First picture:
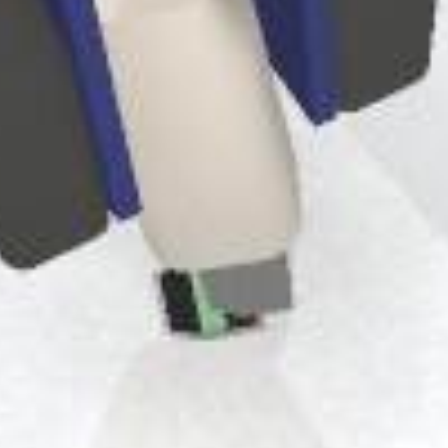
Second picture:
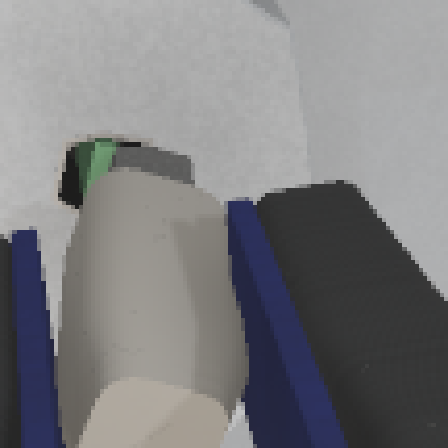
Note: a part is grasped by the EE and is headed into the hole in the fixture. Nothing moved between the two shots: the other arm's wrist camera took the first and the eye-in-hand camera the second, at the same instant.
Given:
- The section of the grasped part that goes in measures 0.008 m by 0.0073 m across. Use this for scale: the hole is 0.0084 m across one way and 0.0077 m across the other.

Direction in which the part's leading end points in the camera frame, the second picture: [0.10, -0.31, 0.95]
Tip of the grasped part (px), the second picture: (142, 181)
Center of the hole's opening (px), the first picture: (207, 294)

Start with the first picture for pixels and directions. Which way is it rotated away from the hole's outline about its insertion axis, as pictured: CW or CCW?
CW
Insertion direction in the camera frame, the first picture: [0.03, 0.46, 0.89]
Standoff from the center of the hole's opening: 1 mm
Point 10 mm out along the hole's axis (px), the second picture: (110, 226)
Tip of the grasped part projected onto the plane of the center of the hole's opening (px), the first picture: (250, 281)

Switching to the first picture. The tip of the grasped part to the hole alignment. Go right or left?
Left

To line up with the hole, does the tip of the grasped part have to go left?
Yes
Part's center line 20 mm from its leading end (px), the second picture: (146, 283)
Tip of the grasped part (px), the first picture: (250, 278)
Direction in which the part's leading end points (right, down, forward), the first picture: [0.13, 0.45, 0.89]
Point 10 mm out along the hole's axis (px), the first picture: (195, 231)
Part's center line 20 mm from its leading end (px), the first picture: (204, 147)
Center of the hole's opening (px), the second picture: (101, 177)
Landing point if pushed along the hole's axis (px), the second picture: (141, 179)

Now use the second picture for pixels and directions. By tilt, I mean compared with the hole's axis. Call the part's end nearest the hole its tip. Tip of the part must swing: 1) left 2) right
1
